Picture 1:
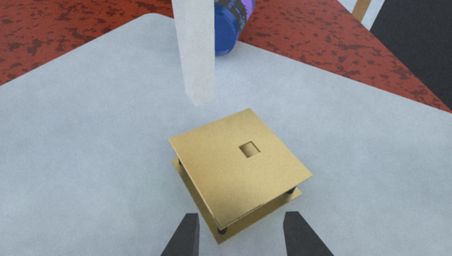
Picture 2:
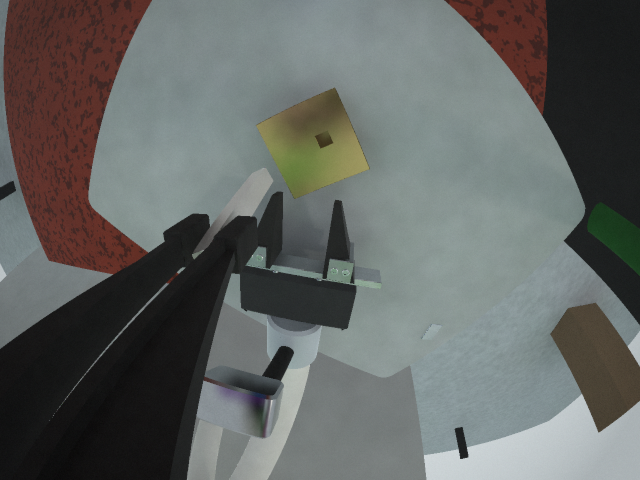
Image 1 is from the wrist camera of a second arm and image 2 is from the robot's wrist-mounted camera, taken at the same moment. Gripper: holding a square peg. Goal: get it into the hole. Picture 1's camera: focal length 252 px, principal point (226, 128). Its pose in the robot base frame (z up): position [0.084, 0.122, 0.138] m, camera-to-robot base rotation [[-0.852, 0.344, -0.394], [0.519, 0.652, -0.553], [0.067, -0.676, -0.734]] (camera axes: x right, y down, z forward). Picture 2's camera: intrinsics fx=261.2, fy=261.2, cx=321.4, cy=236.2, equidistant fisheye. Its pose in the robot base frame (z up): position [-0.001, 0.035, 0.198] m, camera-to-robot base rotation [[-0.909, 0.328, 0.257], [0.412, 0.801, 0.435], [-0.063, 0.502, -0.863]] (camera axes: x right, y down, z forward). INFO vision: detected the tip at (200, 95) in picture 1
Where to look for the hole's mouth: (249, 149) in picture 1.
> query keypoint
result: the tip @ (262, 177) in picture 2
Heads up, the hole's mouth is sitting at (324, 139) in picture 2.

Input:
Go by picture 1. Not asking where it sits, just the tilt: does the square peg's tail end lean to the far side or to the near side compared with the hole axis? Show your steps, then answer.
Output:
Tip at (200, 95)
30 mm back along its center line: (194, 25)
If it were straight, that would be at (199, 18)
The difference has a component of 6.8 px to the near side
At about 1.61 px/mm, that's 6.8 / 1.61 = 4.2 mm
Its tail end leans asin(4.2 / 30) = 8° that way, so its tip points to the far side
=> near side

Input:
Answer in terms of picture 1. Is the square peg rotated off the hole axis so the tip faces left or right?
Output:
right

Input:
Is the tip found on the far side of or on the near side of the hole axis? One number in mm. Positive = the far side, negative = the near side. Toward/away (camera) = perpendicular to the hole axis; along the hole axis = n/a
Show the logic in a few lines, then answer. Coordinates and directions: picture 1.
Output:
Tip at (200, 95), hole at (249, 149)
Gap along the axis ≈ 50.6 mm
Pushed straight in, it lands at (201, 168)
Its miss has a component of 24.6 px to the near side
Scale that way ≈ 1.47 px/mm
Offset = 24.6 / 1.47 = 16.7 mm
=> -16.7

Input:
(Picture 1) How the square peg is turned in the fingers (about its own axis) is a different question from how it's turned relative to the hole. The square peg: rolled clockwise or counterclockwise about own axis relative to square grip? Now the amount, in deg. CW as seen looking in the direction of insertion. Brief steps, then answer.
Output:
Across its tip, its midline runs from (190, 99) to (209, 91)
Square in the fingers, that would run from (189, 95) to (211, 95)
So it's rolled about 26° counterclockwise
=> counterclockwise, 26 degrees
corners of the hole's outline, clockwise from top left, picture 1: (238, 146), (251, 140), (260, 151), (247, 158)
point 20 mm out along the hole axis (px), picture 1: (254, 125)
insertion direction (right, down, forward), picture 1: [-0.07, 0.68, 0.73]
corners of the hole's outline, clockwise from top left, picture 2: (314, 136), (327, 130), (333, 143), (320, 148)
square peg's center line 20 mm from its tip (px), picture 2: (249, 195)
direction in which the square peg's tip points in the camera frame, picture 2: [0.12, -0.61, 0.78]
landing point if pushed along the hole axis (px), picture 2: (282, 155)

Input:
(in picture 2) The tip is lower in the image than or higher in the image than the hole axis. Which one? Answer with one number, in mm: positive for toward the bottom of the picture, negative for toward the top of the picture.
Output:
10.9

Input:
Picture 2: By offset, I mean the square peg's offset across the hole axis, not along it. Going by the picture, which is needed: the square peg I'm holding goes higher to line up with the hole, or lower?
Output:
higher
